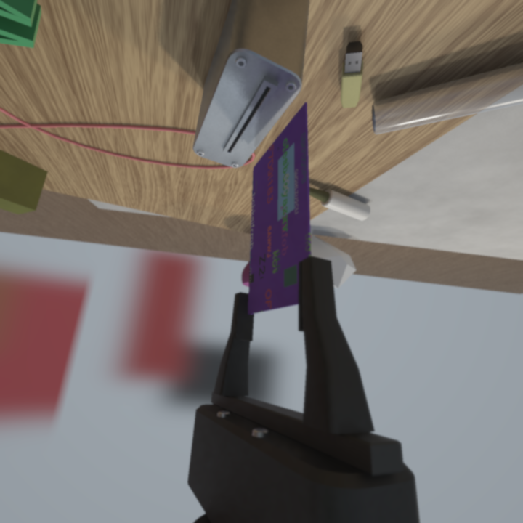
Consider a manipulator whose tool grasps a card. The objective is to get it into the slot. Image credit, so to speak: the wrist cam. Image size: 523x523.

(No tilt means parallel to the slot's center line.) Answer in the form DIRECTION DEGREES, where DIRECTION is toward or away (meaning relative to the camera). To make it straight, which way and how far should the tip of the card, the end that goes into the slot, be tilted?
toward 4
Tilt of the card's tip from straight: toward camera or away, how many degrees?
Away, 4°
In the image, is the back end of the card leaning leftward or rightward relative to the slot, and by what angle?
Rightward, 5°
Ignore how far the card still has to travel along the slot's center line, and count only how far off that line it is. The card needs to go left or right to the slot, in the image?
Left
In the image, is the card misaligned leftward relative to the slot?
No
